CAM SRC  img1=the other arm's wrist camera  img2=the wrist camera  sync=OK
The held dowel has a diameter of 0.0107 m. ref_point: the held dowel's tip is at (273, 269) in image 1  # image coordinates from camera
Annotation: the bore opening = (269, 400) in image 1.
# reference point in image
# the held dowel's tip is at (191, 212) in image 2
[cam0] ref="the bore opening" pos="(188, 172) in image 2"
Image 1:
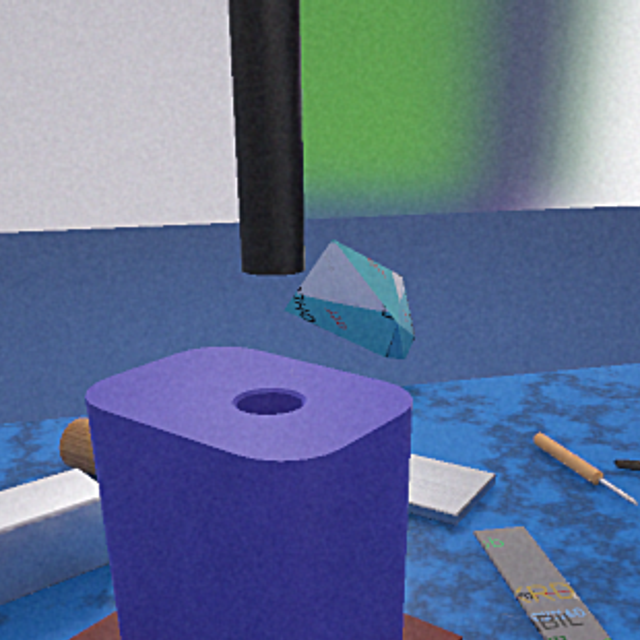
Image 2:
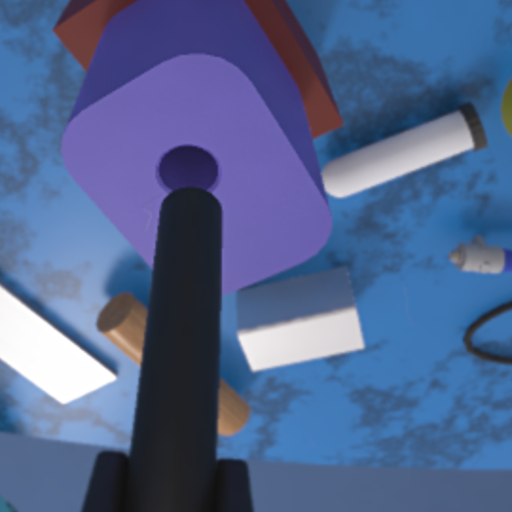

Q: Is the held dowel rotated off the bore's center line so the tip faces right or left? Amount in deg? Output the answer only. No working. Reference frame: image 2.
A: right, 1 deg
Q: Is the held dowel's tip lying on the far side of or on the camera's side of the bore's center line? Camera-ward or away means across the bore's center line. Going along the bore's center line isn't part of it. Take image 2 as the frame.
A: camera's side
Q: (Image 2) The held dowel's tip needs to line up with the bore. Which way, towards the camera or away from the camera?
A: away
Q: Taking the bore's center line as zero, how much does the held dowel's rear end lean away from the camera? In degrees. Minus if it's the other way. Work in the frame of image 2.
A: 3
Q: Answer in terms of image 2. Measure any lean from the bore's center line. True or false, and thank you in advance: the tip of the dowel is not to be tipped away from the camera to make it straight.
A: False
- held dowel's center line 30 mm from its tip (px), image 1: (266, 70)
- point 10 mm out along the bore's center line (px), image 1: (267, 350)
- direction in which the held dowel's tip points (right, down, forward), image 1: [0.00, 0.91, 0.42]
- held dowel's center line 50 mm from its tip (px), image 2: (171, 480)
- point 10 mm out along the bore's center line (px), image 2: (186, 199)
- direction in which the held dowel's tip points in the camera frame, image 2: [0.10, -0.70, 0.71]
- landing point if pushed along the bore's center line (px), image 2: (194, 132)
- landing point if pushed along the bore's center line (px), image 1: (279, 420)
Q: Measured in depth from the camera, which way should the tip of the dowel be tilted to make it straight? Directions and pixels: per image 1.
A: Away from the camera
